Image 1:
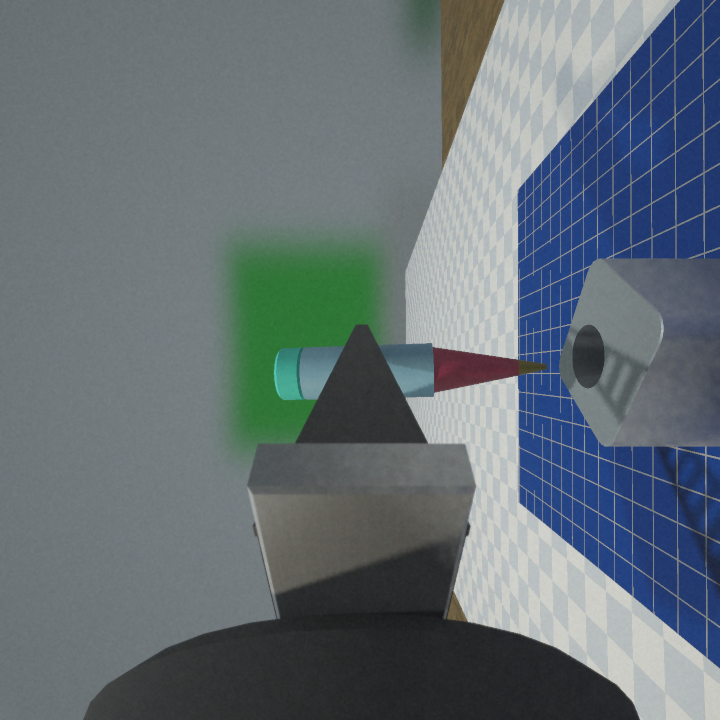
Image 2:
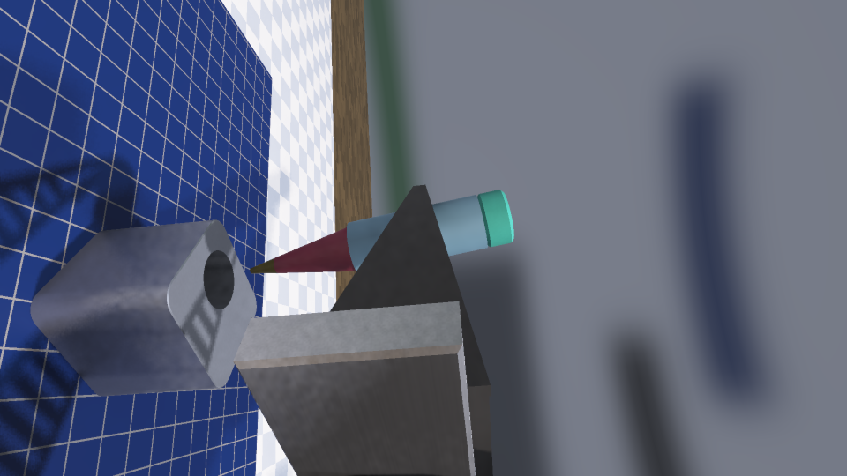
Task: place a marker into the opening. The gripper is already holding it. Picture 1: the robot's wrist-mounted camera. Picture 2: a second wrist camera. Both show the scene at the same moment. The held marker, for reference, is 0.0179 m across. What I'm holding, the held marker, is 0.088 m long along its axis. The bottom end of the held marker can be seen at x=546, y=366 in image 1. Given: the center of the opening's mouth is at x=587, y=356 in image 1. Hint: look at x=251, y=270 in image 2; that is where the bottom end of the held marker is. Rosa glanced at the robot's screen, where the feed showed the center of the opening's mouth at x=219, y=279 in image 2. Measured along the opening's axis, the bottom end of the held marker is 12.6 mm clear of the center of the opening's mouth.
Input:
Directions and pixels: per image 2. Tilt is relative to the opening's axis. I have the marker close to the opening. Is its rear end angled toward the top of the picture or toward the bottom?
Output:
Top
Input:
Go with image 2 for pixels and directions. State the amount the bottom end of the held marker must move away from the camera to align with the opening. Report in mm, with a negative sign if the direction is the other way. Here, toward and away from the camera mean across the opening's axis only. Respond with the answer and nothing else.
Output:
3
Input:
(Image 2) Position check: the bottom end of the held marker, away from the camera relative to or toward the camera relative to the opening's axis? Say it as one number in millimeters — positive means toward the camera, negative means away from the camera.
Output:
3
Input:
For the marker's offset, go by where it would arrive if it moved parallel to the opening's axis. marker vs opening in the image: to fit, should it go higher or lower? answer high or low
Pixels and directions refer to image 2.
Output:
low
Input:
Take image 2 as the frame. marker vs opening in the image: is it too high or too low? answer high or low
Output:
high
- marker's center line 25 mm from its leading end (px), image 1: x=467, y=368
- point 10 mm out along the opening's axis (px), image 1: x=555, y=356
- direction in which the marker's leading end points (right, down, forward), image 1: [0.99, -0.03, -0.12]
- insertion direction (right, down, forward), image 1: [1.00, 0.00, 0.00]
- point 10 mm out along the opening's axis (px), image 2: x=247, y=277
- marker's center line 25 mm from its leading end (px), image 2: x=322, y=255
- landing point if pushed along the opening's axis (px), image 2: x=215, y=274
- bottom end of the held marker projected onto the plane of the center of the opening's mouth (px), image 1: x=585, y=366
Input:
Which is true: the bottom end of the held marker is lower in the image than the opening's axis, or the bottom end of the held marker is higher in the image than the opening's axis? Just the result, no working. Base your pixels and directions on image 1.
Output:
lower
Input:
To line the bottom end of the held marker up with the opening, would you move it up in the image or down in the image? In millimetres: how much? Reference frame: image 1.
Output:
3 mm up
